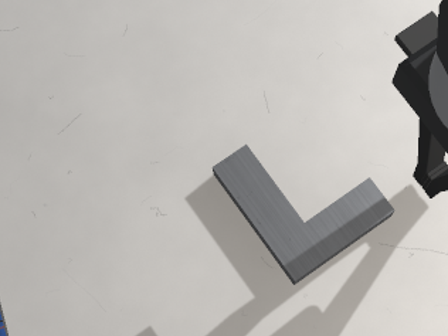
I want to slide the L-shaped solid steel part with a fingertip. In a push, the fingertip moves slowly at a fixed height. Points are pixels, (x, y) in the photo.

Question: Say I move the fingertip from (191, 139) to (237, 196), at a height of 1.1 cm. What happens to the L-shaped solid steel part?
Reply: It slides, and turns counterclockwise by about 10° (seen from above).
